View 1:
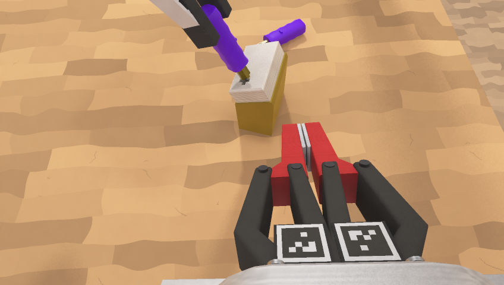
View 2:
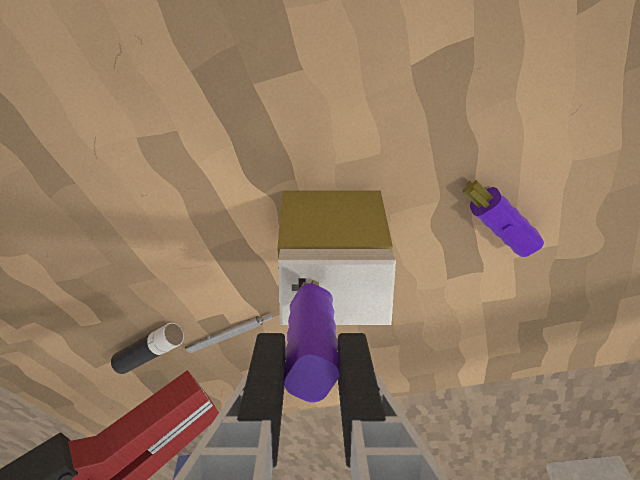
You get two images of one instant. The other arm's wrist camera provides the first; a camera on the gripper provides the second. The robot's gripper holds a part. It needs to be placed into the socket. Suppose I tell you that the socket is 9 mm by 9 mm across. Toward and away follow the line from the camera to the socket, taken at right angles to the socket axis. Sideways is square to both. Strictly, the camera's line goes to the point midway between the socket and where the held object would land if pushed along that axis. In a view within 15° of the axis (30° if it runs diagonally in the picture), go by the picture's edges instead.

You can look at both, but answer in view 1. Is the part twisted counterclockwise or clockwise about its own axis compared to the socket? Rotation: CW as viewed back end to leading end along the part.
clockwise
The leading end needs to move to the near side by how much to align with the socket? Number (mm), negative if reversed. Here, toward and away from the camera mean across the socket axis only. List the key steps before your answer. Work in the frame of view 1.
View 1: leading end at (245, 76), socket at (244, 80)
View 2: leading end at (311, 288), socket at (302, 288)
Let g be the gap along the axis, d the offset away from view 1's camera, and s the offset to the right in view 1
s ≈ 2.6 mm
In view 1 it looks 2.0 mm out along the axis: 0.77 g + 0.64 d = 2.0
In view 2 it looks -0.1 mm out along the axis: 0.42 g - 0.64 d + 0.65 s = -0.1
Solving: g = 0.2 mm, d = 2.9 mm
Answer: +2.9
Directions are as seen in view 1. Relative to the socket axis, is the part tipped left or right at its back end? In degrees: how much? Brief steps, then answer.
Leading end at (245, 76)
30 mm back along its center line: (228, 49)
If it were straight, that would be at (227, 49)
The difference has a component of 0.3 px right
At about 1.37 px/mm, that's 0.3 / 1.37 = 0.2 mm
Its back end leans asin(0.2 / 30) = 0° that way
Answer: 0°
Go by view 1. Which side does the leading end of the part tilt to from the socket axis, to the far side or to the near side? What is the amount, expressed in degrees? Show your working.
If it were straight, the part would be seen about 51° from end-on
It's seen about 51° from end-on
Its back end leans 51 - 51 = 0°
Answer: 0°
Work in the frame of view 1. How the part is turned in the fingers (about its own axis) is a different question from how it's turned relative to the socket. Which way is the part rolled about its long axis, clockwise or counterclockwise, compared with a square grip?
clockwise
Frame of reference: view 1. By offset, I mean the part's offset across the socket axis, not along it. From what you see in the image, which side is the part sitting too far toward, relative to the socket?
The right
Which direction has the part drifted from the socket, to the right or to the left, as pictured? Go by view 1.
It has drifted to the right.
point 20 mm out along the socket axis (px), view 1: (232, 63)
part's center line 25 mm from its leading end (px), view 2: (311, 316)
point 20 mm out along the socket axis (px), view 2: (301, 309)
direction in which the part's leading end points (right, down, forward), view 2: [0.00, -0.33, 0.95]
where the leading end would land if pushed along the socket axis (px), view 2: (311, 288)
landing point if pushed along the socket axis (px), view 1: (245, 76)
